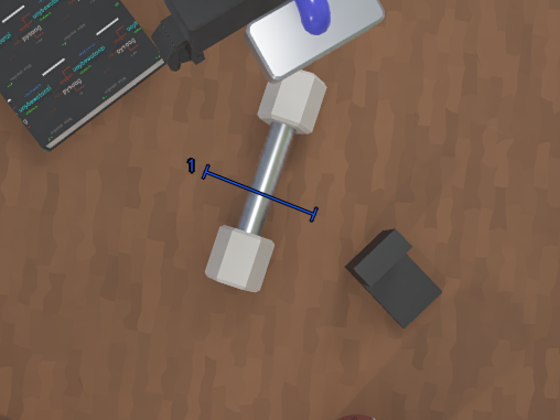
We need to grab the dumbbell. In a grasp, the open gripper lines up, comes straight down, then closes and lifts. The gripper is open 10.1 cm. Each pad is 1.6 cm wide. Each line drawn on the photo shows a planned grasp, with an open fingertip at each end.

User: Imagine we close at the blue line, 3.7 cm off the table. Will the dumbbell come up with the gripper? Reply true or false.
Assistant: false
